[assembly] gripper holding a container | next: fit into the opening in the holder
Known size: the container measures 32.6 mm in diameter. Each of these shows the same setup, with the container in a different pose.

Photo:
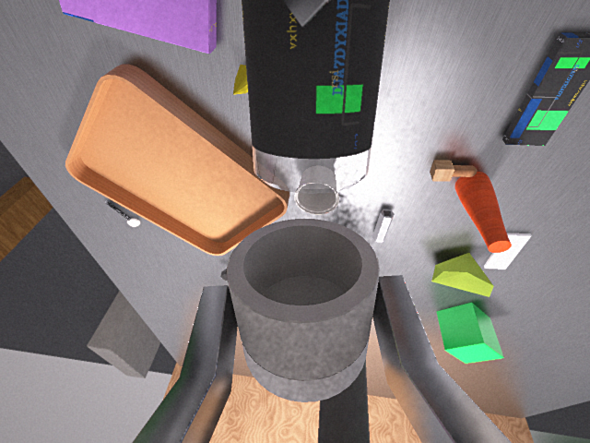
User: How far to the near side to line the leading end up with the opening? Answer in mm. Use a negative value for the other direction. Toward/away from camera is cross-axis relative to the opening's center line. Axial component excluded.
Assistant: 2
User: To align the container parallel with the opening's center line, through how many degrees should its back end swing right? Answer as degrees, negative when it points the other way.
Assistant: -2
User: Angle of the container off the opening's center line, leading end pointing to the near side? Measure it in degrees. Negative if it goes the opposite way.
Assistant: 5
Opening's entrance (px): [302, 258]
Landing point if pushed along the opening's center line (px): [311, 254]
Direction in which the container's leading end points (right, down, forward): [0.00, 0.88, 0.47]

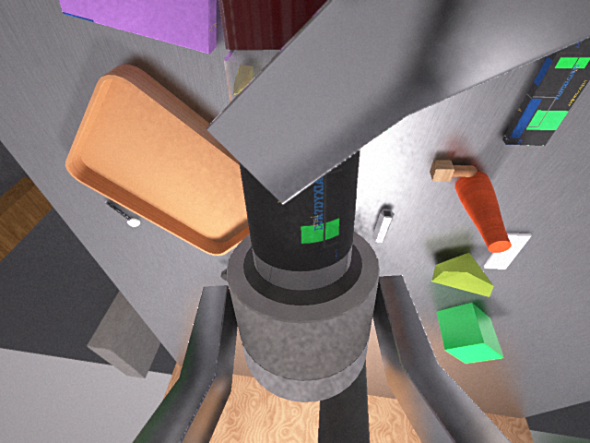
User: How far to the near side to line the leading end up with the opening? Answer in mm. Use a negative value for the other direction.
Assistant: 0
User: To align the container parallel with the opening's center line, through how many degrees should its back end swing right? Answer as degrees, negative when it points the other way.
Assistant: 0
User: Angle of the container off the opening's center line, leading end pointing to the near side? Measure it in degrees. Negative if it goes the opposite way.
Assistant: 0
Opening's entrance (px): [302, 258]
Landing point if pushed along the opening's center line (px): [302, 258]
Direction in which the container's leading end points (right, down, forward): [0.04, 0.84, 0.54]

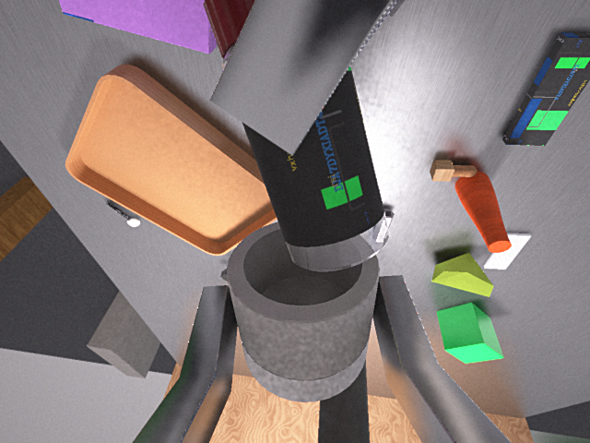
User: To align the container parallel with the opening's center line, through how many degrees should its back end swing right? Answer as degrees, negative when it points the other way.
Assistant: 17
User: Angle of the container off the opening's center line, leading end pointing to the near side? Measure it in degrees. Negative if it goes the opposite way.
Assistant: 12
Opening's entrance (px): [302, 258]
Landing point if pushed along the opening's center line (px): [339, 259]
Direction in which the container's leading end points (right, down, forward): [0.31, 0.90, 0.31]
